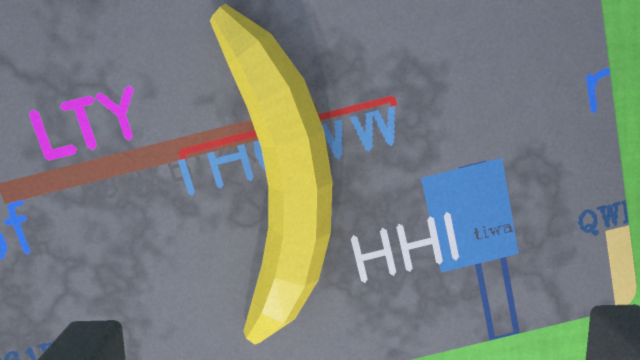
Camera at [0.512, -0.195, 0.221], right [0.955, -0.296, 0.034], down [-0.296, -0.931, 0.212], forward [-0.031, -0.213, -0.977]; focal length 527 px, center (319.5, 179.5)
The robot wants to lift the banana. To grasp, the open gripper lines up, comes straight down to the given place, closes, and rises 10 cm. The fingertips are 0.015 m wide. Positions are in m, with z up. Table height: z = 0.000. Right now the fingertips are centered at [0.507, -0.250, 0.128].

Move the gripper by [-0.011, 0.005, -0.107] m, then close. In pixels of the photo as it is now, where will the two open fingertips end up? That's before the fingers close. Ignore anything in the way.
[183, 205] and [414, 199]

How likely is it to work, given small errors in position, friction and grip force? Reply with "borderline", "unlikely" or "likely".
borderline

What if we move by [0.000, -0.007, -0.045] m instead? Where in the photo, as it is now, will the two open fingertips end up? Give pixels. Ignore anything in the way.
[187, 289] and [507, 280]

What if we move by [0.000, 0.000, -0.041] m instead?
[175, 273] and [507, 263]
